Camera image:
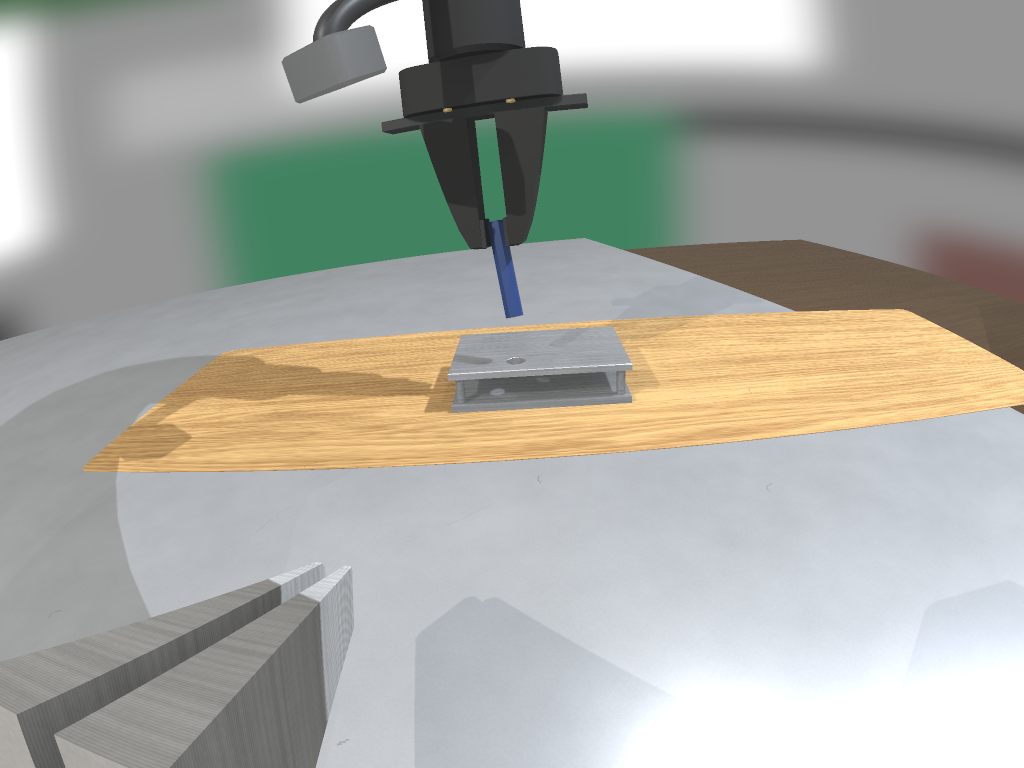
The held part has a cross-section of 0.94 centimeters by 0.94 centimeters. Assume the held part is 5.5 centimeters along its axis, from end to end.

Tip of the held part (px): (514, 316)
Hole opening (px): (516, 360)
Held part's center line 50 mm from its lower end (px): (497, 230)
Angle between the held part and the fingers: 16°
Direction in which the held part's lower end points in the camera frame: [0.19, 0.98, 0.07]
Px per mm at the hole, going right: 1.7
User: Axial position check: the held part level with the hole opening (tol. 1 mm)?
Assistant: No
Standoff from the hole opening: 27.1 mm
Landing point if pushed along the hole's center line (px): (517, 362)
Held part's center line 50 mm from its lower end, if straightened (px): (508, 227)
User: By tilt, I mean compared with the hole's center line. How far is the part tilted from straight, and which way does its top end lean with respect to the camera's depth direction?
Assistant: 18 degrees, top end away from the camera
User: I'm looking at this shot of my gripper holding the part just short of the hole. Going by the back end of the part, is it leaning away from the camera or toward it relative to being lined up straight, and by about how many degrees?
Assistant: Away from the camera, 18°
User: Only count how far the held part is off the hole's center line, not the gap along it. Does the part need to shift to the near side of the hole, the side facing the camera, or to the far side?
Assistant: far
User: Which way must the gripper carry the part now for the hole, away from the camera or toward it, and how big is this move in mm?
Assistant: Away from the camera, 2.6 mm.
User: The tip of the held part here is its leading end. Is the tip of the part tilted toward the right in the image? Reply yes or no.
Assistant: yes
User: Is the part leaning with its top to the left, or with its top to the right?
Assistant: Top to the left
